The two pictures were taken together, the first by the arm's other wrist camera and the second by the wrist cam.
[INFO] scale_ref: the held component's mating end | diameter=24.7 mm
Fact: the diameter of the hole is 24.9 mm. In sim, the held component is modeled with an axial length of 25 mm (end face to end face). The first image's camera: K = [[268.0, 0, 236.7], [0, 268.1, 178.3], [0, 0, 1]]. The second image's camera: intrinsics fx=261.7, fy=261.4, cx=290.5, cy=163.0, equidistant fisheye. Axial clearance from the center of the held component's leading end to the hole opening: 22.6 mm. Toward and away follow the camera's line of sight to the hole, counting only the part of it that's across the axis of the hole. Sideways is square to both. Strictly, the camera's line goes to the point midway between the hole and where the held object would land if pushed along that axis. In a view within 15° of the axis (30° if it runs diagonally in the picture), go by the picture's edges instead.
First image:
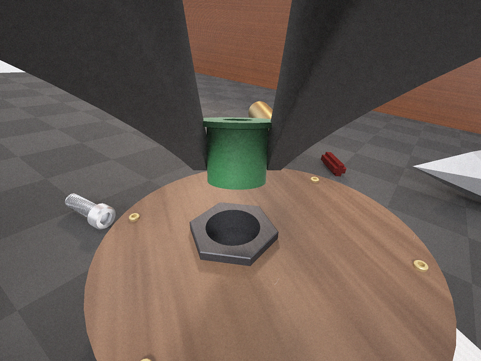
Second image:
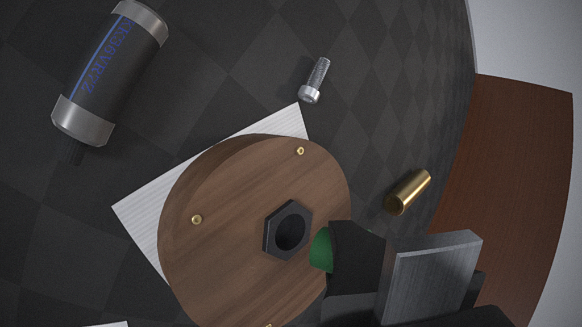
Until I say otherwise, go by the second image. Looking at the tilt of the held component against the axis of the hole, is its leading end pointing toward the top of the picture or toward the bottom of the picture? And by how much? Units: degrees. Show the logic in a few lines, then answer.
Leading end at (320, 246)
10 mm back along its center line: (336, 251)
If it were straight, that would be at (333, 253)
The difference has a component of 2.5 px toward the top of the picture
At about 1.8 px/mm, that's 2.5 / 1.8 = 1.4 mm
Its rear end leans asin(1.4 / 10) = 8° that way, so its leading end points toward the bottom of the picture
Answer: 8° down
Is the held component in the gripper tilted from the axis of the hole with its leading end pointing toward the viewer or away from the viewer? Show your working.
If it were straight, the held component would be seen about 55° from end-on
It's seen about 67° from end-on
Its rear end leans 67 - 55 = 12° away from the viewer, so its leading end points toward the viewer
Answer: toward
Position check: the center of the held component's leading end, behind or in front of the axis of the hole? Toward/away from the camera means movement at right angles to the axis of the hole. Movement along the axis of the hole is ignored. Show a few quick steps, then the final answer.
The second image: leading end at (320, 246), hole at (290, 232)
The first image: leading end at (236, 180), hole at (232, 226)
Let g be the gap along the axis, d the offset away from the second image's camera, and s the offset downward in the second image
s ≈ -0.4 mm
In the second image it looks 18.8 mm out along the axis: 0.74 g + 0.68 d = 18.8
In the first image it looks 1.8 mm across the axis (right is positive): 0.65 d + 0.76 s = 1.8
Solving: g = 22.4 mm, d = 3.2 mm
Answer: behind
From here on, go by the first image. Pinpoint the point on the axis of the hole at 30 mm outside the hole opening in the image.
(232, 168)
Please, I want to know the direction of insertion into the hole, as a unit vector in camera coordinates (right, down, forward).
[0.00, 0.86, 0.50]
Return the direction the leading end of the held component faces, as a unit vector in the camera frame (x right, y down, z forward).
[-0.02, 0.96, 0.27]
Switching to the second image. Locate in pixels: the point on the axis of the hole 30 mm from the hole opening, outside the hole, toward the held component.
(326, 250)
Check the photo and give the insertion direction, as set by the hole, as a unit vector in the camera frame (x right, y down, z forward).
[-0.65, -0.16, 0.74]
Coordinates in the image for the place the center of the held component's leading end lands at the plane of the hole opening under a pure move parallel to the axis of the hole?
(294, 233)
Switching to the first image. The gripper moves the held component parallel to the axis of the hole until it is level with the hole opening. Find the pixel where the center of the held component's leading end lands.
(236, 222)
